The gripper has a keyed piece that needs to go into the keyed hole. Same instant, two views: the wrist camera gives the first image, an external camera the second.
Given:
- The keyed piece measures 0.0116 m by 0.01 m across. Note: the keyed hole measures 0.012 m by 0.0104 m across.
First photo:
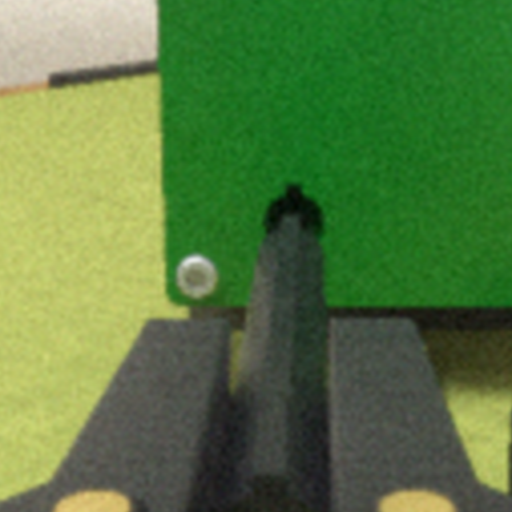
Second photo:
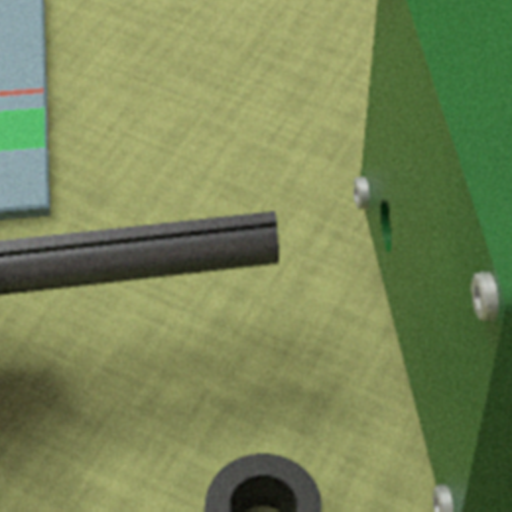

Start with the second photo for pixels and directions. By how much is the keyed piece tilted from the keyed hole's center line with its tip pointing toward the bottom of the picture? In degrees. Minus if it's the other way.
0
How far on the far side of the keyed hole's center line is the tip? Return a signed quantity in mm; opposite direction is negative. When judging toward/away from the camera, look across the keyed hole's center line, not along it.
0.0
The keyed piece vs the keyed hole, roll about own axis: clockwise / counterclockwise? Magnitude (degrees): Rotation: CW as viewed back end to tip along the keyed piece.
0 degrees
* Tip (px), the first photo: (290, 259)
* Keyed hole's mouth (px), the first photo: (294, 223)
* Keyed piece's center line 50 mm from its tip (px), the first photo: (281, 390)
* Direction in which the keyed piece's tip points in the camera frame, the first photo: [0.00, -0.23, 0.97]
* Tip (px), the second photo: (275, 238)
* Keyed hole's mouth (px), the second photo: (385, 226)
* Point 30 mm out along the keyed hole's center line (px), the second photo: (231, 243)
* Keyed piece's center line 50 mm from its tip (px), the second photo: (10, 267)
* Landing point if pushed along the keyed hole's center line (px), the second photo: (385, 226)
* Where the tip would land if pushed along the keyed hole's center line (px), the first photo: (293, 223)
